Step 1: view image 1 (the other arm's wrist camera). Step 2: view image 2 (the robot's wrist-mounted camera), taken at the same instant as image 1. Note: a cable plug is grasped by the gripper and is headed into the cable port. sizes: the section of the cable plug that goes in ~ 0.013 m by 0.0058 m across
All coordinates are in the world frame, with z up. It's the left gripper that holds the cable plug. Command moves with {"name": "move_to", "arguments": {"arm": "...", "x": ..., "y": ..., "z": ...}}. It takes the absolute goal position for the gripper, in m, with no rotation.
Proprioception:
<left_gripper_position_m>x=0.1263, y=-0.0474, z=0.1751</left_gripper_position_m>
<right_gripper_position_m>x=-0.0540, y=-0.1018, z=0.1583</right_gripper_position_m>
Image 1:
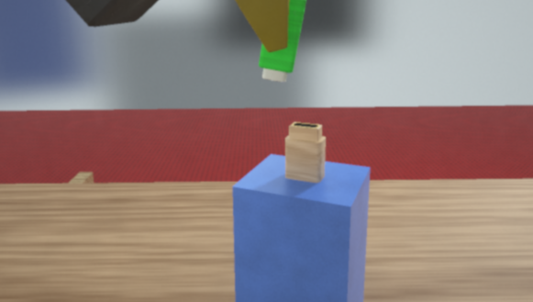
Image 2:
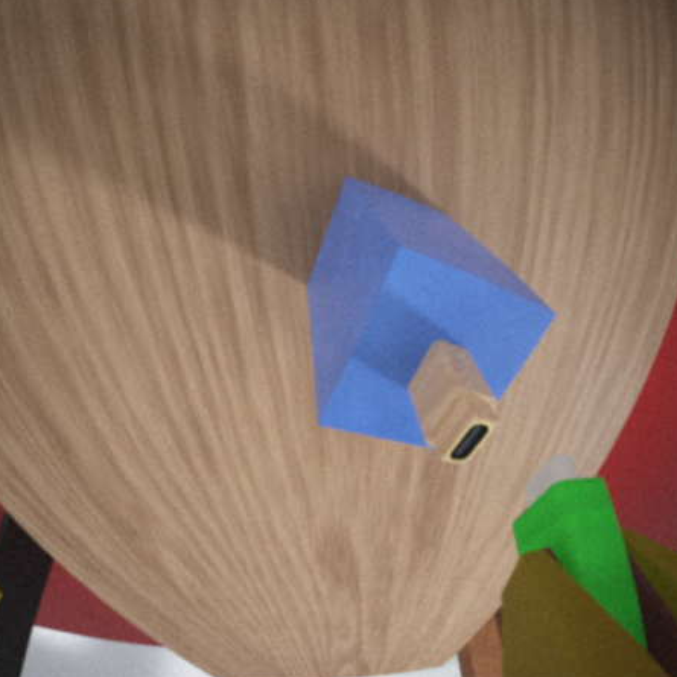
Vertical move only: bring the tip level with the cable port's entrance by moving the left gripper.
{"name": "move_to", "arguments": {"arm": "left", "x": 0.1263, "y": -0.0474, "z": 0.1507}}
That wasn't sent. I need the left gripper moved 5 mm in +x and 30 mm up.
{"name": "move_to", "arguments": {"arm": "left", "x": 0.1313, "y": -0.0474, "z": 0.2051}}
